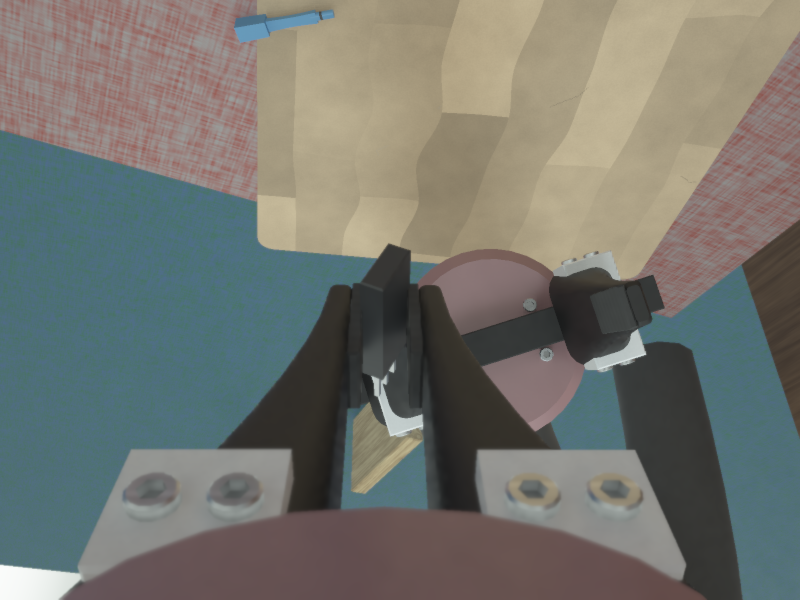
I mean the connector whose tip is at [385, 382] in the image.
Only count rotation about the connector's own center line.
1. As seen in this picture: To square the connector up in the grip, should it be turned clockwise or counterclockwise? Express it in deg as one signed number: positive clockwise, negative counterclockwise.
-25.6
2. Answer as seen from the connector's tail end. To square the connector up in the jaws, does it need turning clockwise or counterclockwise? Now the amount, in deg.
25.6° counterclockwise
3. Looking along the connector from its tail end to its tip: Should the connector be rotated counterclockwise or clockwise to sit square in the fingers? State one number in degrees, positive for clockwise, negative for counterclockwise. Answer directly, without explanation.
-25.6
